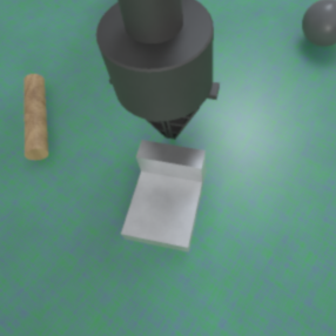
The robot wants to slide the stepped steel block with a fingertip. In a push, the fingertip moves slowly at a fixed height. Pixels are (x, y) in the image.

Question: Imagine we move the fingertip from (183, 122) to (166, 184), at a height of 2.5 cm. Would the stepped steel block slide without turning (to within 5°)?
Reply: Yes.
